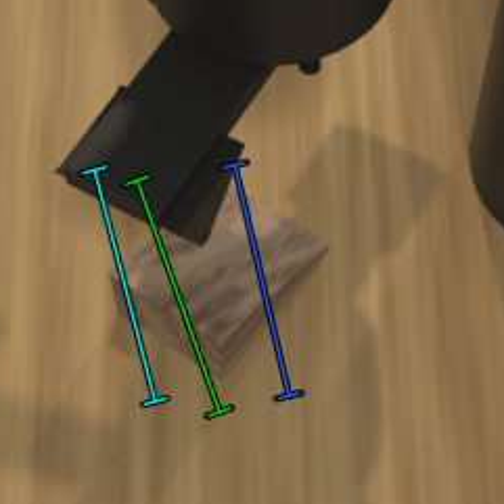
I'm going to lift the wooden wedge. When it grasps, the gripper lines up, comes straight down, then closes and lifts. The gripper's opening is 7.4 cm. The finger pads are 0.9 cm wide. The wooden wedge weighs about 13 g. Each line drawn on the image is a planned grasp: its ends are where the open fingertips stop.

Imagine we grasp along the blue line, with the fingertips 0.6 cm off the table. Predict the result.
It slips out of the fingers as they lift.
